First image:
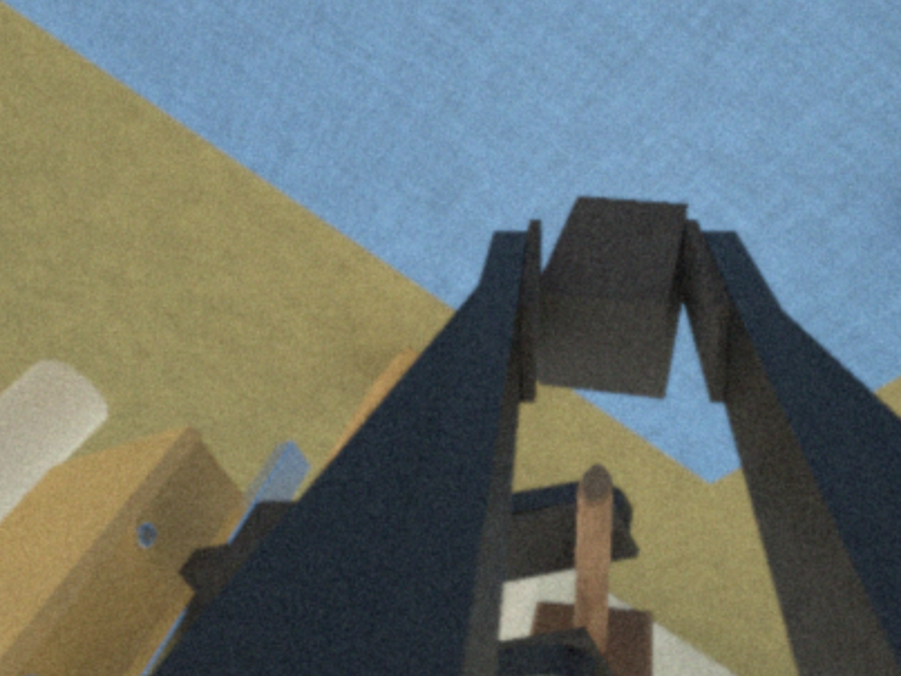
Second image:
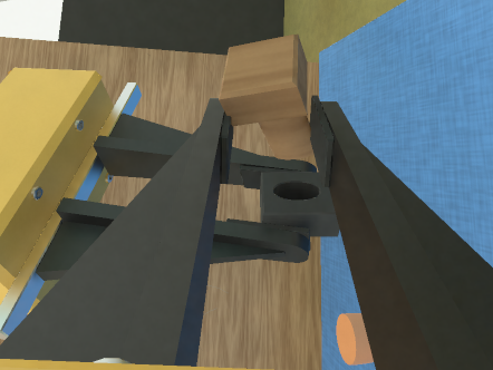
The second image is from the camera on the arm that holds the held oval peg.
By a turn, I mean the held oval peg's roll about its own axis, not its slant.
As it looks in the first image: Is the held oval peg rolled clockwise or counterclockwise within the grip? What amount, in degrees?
Counterclockwise, 4.2°
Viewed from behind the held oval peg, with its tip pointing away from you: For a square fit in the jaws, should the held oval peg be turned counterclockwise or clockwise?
Counterclockwise
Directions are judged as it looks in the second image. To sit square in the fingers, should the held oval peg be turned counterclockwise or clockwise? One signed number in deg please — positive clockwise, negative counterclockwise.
-4.2
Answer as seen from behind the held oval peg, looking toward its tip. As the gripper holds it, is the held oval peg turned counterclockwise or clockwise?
Clockwise
